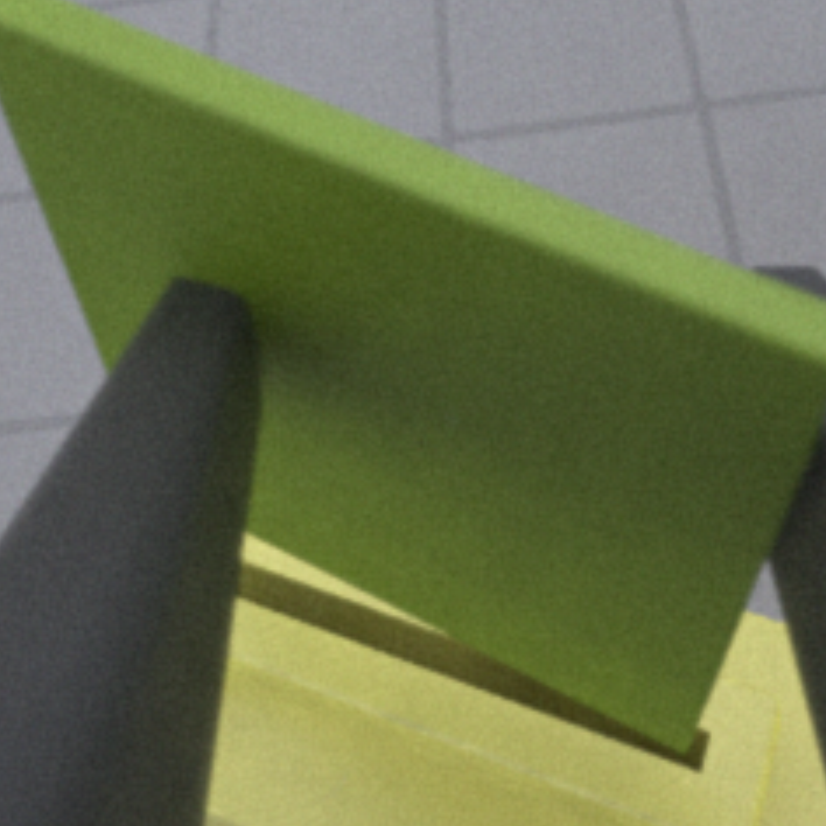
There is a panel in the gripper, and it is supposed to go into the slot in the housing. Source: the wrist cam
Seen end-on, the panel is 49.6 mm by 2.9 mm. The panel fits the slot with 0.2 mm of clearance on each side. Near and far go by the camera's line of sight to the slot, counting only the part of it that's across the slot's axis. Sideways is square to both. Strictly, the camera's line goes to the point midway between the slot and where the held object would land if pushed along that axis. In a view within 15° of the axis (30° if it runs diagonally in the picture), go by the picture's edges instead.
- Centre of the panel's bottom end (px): (410, 596)
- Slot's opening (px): (431, 650)
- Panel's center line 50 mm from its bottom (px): (386, 312)
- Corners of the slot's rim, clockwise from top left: (199, 544), (711, 732), (701, 773), (183, 577)
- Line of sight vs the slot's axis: 21.7°
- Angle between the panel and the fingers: 59.3°
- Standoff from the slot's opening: 1.2 cm
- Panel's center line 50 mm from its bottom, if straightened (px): (277, 268)
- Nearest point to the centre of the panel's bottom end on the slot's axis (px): (410, 597)
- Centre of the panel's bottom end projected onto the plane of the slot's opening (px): (431, 648)
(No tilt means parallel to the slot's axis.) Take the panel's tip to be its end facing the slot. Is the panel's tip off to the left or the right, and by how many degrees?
The left, 5.6°
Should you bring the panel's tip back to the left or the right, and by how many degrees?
The right, 5.6°
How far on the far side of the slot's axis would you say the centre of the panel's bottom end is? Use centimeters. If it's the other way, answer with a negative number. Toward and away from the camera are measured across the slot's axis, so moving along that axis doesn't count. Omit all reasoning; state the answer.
0.0
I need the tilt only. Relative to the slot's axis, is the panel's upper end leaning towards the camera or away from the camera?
Towards
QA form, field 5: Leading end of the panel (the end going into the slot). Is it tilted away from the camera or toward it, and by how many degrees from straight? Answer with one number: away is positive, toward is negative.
6.6°
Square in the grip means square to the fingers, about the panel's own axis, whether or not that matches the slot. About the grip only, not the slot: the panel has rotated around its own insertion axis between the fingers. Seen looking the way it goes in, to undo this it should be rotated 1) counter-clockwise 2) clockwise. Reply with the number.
1
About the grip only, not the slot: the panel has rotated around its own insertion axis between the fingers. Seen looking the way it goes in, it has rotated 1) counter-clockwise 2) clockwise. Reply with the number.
2
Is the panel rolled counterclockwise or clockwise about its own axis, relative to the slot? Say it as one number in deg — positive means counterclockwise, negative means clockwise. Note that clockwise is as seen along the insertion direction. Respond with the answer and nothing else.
-3.9
